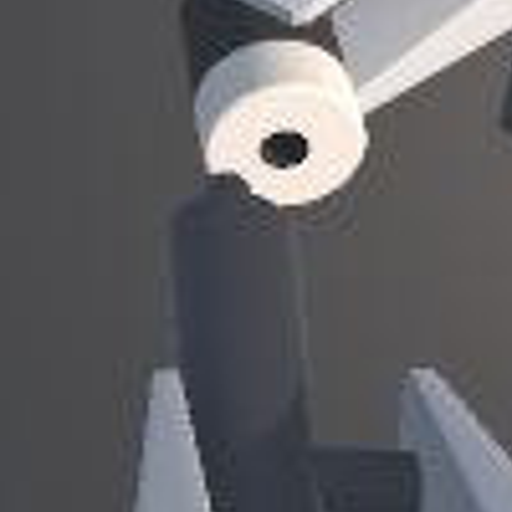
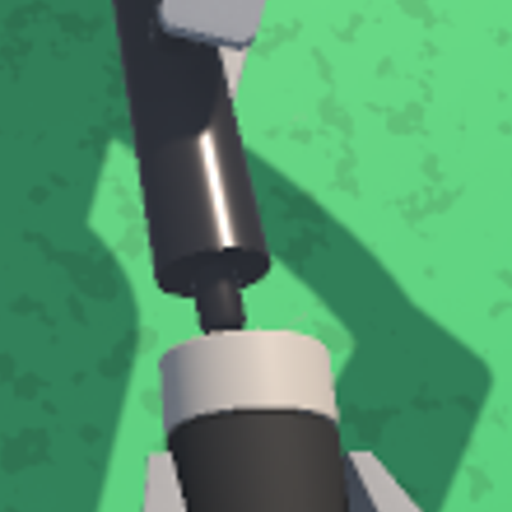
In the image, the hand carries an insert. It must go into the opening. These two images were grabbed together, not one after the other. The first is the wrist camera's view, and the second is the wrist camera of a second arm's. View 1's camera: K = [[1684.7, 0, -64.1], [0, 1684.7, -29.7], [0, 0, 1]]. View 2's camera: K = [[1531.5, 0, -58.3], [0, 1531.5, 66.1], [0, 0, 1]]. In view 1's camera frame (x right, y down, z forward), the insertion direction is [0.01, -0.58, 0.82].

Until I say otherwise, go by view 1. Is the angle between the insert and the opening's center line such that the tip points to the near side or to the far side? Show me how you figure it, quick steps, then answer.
If it were straight, the insert would be seen about 43° from end-on
It's seen about 47° from end-on
Its rear end leans 47 - 43 = 4° to the far side, so its tip points to the near side
So: Near side
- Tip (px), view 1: (225, 185)
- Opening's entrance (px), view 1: (284, 149)
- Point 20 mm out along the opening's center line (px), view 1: (318, 293)
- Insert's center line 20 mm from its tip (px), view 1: (238, 348)
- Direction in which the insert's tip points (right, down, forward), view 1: [0.07, -0.64, 0.77]
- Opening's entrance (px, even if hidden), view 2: (242, 355)
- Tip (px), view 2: (224, 330)
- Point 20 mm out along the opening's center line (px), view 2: (223, 171)
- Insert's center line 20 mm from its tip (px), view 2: (191, 162)
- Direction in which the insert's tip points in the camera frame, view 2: [0.08, 0.84, -0.54]
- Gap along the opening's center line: 4.9 mm
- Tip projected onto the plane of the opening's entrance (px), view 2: (228, 376)
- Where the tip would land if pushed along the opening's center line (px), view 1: (219, 153)
